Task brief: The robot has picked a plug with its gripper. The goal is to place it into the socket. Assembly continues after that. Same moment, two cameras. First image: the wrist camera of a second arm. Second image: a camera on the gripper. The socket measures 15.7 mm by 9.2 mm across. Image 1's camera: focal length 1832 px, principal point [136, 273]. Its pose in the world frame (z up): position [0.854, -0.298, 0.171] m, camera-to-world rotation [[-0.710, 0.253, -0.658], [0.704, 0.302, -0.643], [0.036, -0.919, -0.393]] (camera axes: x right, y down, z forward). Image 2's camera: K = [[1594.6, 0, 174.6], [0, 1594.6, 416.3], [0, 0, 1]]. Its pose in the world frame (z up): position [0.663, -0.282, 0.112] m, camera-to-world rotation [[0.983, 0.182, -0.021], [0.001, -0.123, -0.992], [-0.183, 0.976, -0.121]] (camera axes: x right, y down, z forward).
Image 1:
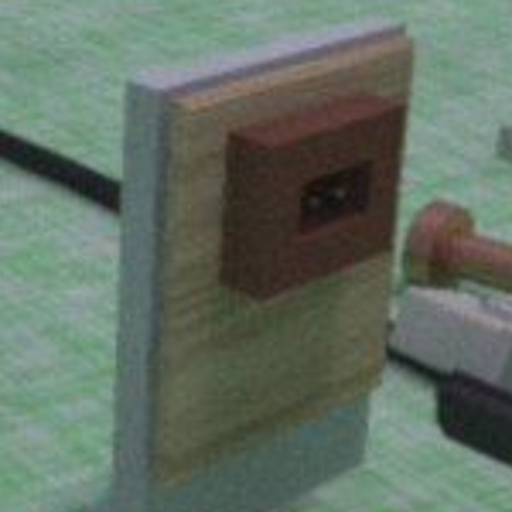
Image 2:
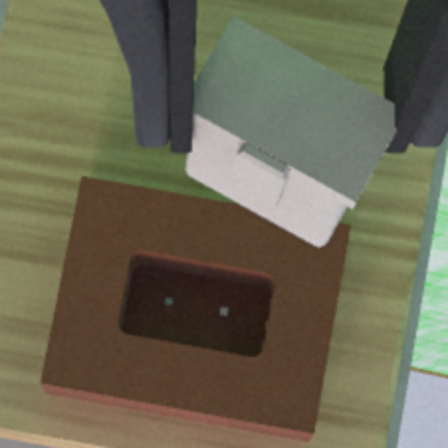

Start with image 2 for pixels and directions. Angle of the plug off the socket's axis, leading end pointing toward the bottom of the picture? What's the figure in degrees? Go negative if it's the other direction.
1

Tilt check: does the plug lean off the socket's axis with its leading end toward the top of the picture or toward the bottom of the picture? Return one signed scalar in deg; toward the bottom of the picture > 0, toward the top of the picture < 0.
1

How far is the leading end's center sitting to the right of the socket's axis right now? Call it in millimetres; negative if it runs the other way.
7.1

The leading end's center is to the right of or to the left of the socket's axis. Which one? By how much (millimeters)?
right, 7.1 mm

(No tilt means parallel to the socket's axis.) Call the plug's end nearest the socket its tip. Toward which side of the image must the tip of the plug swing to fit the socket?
Right

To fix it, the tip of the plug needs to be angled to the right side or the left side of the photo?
It needs to be angled to the right side.

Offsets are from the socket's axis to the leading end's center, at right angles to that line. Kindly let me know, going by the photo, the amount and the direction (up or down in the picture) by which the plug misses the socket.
Up, 8.2 mm

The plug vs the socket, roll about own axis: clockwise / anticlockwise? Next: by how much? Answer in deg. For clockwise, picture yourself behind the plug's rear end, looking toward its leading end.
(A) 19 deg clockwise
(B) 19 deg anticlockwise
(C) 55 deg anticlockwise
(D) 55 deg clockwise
A

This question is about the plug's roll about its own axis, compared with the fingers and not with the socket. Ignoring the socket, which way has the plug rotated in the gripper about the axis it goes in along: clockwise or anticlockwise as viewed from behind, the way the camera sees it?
clockwise

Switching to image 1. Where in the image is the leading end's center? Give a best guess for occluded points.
[426, 318]

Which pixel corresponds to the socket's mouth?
[335, 201]

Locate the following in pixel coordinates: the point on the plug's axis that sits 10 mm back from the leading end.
[486, 345]

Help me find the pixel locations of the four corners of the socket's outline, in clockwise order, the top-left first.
[302, 183], [372, 158], [367, 218], [297, 244]

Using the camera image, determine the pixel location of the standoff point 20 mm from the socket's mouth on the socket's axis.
[450, 242]

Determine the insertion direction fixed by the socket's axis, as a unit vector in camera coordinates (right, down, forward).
[-0.71, -0.30, 0.64]

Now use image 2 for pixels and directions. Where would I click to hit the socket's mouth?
[196, 303]

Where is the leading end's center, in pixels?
[274, 173]

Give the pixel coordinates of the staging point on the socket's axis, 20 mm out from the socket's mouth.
[198, 262]

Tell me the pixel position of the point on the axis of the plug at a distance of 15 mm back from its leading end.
[290, 120]

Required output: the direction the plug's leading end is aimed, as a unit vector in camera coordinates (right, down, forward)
[-0.03, 0.15, 0.99]

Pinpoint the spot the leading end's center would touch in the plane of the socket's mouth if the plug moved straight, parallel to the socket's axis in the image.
[262, 228]

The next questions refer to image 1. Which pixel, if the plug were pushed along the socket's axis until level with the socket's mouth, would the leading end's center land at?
[306, 271]
